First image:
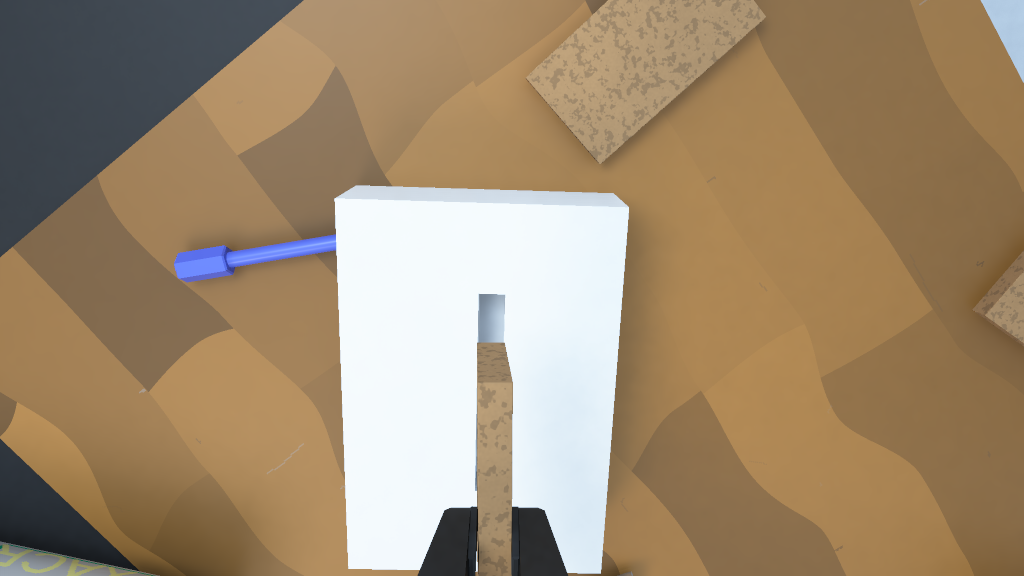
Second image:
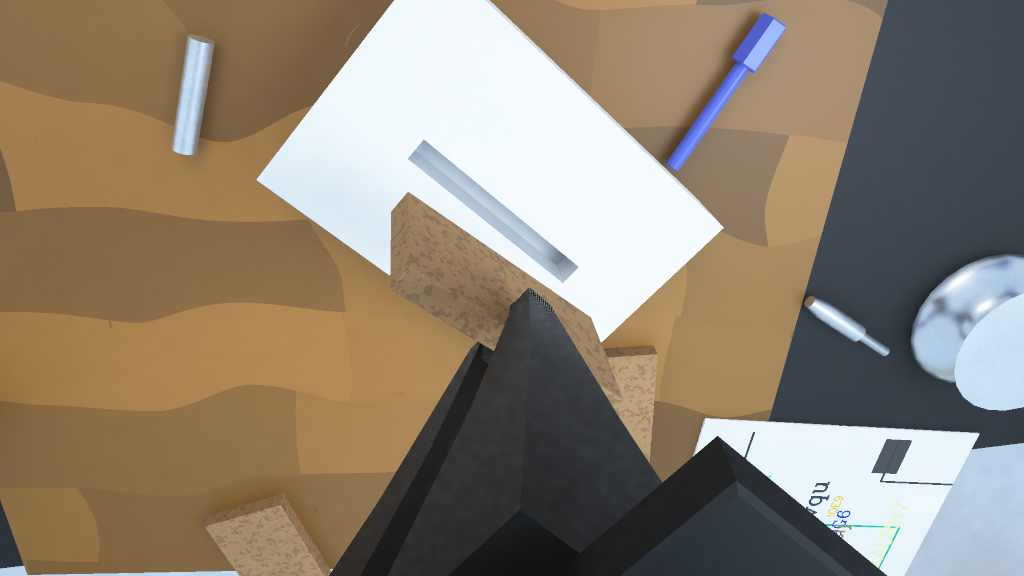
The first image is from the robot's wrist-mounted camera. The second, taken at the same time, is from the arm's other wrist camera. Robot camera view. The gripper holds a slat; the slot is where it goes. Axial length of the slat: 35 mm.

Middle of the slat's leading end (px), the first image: (490, 466)
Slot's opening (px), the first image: (489, 396)
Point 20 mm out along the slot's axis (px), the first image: (487, 426)
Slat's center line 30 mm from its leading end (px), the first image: (494, 524)
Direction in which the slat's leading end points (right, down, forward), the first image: [-0.06, -0.15, 0.99]
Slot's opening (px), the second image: (497, 215)
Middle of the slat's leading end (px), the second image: (498, 267)
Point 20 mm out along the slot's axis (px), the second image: (501, 240)
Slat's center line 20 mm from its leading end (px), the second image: (508, 311)
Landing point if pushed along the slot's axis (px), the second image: (491, 215)
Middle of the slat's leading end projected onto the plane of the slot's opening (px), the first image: (493, 401)
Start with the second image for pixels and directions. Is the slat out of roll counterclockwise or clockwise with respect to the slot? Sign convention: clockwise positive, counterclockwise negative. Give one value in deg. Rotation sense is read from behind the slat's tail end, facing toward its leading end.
-1
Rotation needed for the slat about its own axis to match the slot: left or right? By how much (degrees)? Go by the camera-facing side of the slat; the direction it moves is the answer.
Right, 1 degree
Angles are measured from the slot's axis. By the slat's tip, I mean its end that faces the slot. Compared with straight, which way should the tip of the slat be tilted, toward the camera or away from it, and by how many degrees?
Away from the camera, 7°
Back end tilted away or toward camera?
away
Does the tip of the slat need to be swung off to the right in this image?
Yes.
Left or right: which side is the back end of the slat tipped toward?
Right
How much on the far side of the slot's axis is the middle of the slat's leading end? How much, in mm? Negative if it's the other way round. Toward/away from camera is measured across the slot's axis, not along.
-0.4
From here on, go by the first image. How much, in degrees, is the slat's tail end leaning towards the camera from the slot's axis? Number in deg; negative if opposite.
7
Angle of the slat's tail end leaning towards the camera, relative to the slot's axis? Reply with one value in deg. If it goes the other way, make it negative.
7
